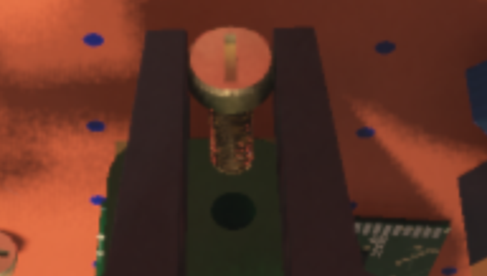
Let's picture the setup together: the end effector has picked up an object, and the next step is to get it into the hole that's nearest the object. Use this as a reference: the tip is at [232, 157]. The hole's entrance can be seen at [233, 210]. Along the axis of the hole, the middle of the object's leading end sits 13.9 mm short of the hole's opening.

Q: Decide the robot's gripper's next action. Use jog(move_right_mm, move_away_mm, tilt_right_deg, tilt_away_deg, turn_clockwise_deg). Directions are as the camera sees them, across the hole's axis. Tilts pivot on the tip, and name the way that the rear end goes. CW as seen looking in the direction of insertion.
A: jog(0.0, 0.1, 0, 0, 0)
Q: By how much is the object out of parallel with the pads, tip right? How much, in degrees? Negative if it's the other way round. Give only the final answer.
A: 0
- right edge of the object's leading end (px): [253, 157]
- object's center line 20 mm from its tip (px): [230, 68]
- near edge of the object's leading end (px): [232, 175]
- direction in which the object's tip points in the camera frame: [0.02, 0.64, 0.77]
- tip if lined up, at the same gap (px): [232, 157]
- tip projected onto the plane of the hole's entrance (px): [233, 211]
